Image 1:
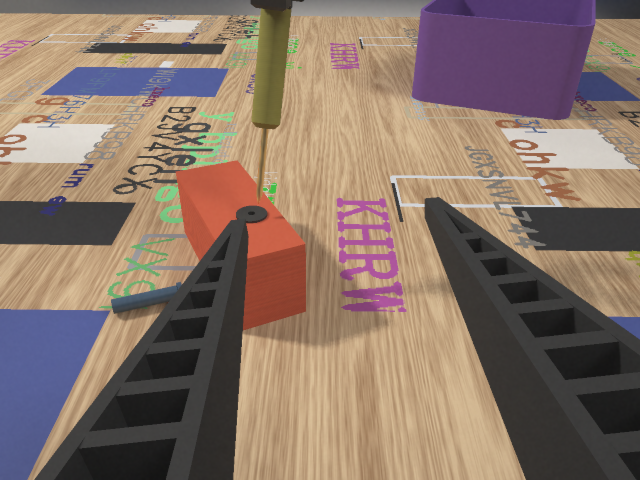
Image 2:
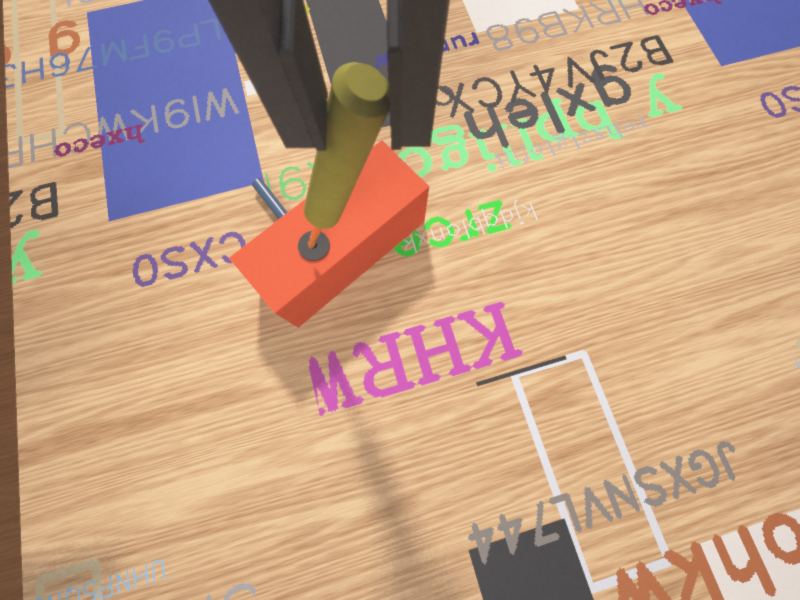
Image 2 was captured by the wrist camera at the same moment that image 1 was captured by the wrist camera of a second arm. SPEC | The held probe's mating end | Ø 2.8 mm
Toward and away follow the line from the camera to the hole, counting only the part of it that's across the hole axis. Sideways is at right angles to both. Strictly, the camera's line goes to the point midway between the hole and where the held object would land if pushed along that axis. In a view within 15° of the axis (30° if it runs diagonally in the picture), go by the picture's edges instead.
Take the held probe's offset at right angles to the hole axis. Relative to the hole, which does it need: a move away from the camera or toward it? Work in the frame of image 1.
away
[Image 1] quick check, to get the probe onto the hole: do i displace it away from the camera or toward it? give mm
away from the camera, 1 mm
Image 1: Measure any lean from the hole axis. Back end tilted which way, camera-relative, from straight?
Away from the camera.
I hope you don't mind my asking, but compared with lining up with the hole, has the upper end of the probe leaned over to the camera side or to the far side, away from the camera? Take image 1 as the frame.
Far side
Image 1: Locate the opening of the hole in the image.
(251, 213)
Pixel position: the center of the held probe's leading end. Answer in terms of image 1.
(258, 204)
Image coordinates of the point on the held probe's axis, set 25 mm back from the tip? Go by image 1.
(263, 144)
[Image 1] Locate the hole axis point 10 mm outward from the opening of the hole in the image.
(250, 192)
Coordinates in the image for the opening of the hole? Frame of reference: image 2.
(313, 245)
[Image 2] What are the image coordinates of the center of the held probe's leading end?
(310, 248)
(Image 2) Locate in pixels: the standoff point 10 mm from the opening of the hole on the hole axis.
(307, 235)
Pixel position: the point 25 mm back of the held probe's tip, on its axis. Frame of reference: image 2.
(318, 222)
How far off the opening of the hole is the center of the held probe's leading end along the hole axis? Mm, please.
5 mm
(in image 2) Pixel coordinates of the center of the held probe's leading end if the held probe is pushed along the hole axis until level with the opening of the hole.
(313, 252)
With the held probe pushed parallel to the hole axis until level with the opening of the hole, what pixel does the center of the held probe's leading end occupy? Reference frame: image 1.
(258, 214)
